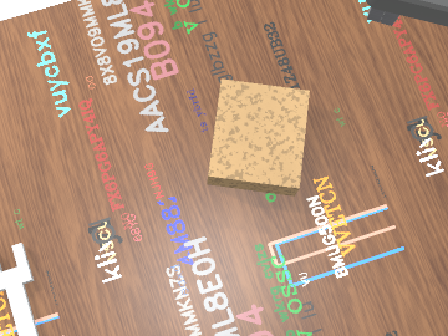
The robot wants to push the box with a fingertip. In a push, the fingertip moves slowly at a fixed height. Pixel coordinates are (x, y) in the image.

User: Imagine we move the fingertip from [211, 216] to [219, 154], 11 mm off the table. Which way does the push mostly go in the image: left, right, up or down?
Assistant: up

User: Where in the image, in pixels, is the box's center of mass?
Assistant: [258, 137]

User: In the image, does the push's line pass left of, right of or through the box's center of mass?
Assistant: Left of it

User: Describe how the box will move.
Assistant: It slides, and turns clockwise by about 20° (seen from above).
